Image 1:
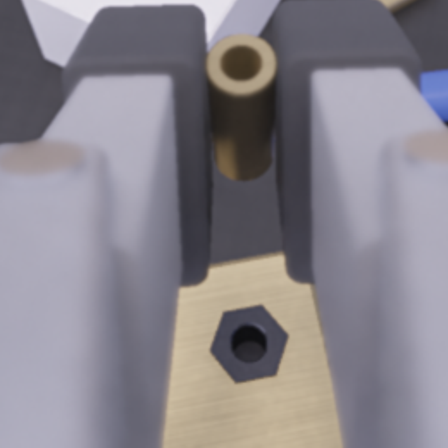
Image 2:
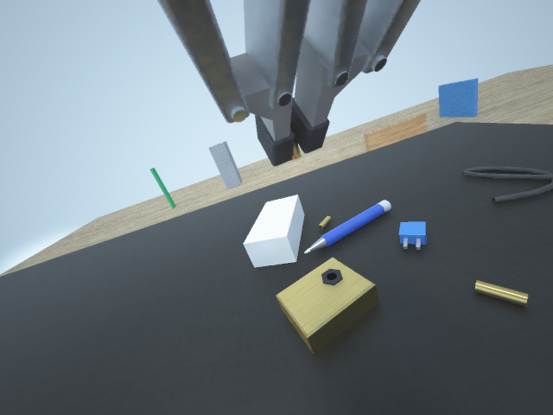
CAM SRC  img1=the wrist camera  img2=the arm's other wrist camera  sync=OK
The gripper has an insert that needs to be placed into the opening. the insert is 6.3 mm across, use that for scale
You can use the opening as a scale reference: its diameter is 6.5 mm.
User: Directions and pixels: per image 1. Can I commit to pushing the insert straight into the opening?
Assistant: Yes. It's lined up and straight, so slide it straight in.
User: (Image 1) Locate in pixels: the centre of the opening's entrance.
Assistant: (249, 342)
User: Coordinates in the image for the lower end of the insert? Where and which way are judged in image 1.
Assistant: (243, 153)
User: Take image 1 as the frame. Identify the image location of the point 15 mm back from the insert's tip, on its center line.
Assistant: (241, 82)
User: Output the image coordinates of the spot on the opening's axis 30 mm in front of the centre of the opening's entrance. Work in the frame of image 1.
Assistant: (247, 294)
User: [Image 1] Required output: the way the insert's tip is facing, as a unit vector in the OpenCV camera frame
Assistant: [0.03, 0.52, 0.85]
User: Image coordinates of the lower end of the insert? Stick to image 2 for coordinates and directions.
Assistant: (295, 158)
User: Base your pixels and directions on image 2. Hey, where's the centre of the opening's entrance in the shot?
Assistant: (331, 276)
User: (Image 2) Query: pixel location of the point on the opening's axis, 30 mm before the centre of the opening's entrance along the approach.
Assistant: (320, 238)
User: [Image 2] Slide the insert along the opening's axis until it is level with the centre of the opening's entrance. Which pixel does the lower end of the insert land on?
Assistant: (331, 276)
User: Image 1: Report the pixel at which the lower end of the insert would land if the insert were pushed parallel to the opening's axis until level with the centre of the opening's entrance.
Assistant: (249, 342)
